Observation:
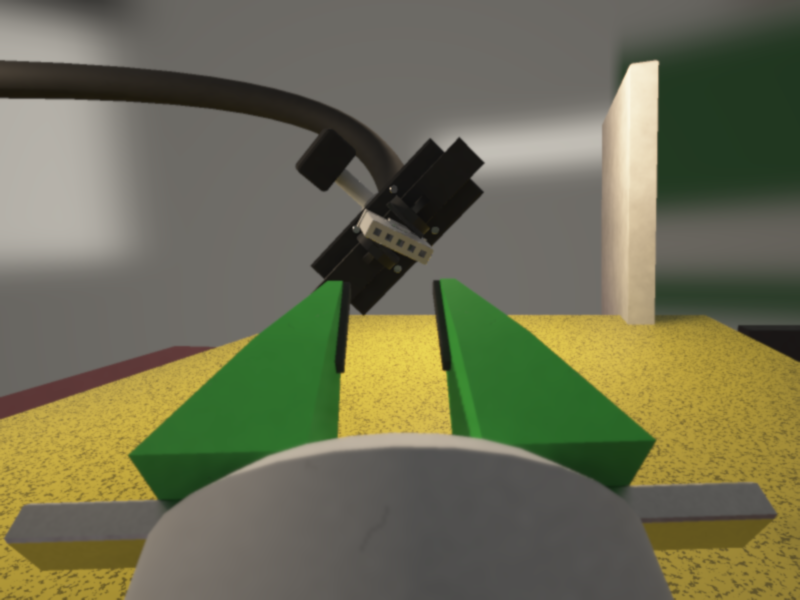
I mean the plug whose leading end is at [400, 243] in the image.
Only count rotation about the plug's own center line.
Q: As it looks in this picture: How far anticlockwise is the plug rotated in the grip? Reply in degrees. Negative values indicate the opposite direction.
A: 17

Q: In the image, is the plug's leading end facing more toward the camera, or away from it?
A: toward

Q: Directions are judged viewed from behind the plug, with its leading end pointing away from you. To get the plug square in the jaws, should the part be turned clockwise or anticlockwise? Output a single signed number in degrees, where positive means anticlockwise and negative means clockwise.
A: 17

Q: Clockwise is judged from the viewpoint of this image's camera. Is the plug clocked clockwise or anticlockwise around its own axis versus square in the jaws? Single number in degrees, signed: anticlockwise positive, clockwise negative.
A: 17
